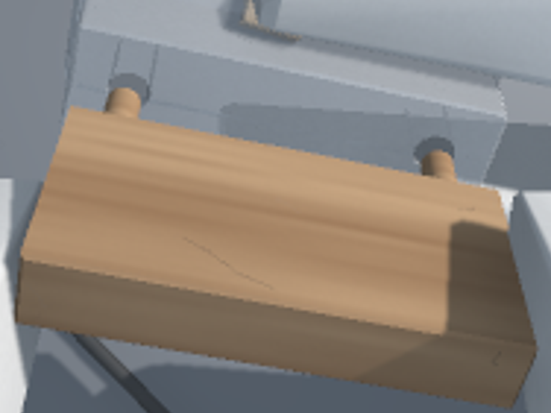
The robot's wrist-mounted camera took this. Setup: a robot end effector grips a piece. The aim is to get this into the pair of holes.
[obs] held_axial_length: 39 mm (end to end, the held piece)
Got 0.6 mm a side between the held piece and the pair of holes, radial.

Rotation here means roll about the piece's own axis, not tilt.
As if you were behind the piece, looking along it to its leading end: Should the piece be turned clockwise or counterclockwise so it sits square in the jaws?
counterclockwise
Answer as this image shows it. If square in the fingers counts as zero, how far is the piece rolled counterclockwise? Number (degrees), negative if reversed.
-11
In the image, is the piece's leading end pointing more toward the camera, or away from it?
away
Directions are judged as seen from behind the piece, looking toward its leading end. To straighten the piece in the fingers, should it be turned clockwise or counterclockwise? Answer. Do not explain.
counterclockwise
